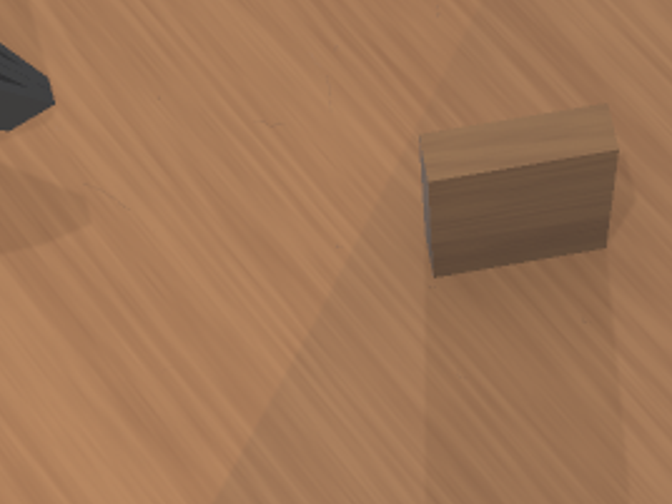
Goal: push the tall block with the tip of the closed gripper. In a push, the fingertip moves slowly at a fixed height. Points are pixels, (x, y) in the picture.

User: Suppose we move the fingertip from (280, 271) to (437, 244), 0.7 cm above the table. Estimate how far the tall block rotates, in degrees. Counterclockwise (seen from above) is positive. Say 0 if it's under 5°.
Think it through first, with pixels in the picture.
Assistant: In the picture, it goes mostly right.
The center of mass is at (517, 194). Projected to the push's height, it's at (515, 232).
The push's line passes through the center of mass.
Pushing right, through the center of mass, slides it with almost no turn.
Answer: 0
